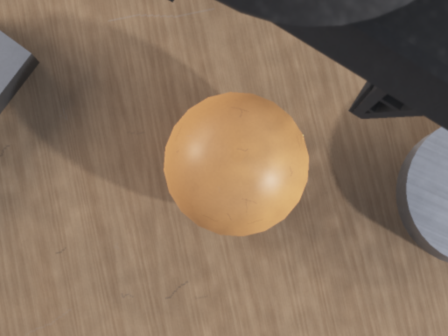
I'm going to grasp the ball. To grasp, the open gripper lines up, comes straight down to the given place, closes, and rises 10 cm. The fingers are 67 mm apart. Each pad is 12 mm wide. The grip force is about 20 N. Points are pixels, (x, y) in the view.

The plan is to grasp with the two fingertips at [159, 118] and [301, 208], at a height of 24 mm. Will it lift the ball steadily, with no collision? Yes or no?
Yes
